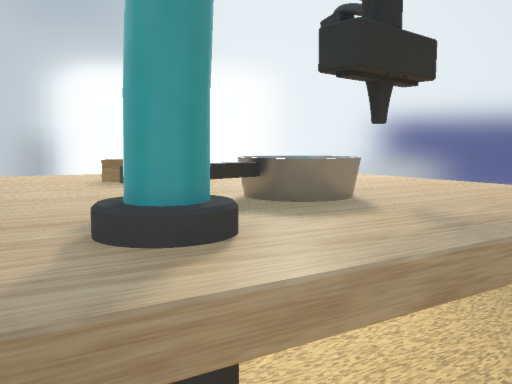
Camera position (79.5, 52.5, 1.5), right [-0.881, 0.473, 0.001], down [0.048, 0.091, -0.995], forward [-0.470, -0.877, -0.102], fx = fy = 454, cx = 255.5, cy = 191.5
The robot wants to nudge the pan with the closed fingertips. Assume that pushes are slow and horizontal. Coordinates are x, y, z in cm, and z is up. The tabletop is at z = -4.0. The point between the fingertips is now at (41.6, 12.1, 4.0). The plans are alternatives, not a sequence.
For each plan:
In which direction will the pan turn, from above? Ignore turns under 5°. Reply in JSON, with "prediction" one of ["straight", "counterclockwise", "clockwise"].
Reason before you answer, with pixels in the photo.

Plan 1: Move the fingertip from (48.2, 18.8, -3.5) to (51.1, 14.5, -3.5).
Center of mass: (290, 181)
Path: (374, 195) to (324, 193)
The line of the push goes through the center of mass.
That leaves almost no lever to turn it.
Answer: {"prediction": "straight"}

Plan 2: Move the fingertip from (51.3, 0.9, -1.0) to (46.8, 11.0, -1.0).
Center of mass: (290, 181)
Path: (259, 164) to (336, 166)
Looking along the push, its line passes 6.0 cm left of the center of mass.
Pushing on the left turns it clockwise.
Answer: {"prediction": "clockwise"}

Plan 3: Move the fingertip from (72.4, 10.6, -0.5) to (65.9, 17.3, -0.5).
Center of mass: (290, 181)
Path: (104, 166) to (200, 168)
Looking along the push, its line passes 13.2 cm right of the center of mass.
Pushing on the right turns it counterclockwise.
Answer: {"prediction": "counterclockwise"}

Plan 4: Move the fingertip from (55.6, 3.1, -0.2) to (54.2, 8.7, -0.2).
Center of mass: (290, 181)
Path: (237, 159) to (270, 160)
Looking along the push, its line passes 0.3 cm right of the center of mass.
That leaves almost no lever to turn it.
Answer: {"prediction": "straight"}

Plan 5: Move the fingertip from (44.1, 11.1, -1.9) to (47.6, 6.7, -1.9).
Center of mass: (290, 181)
Path: (355, 174) to (309, 173)
Looking along the push, its line passes 7.3 cm right of the center of mass.
Pushing on the right turns it counterclockwise.
Answer: {"prediction": "counterclockwise"}
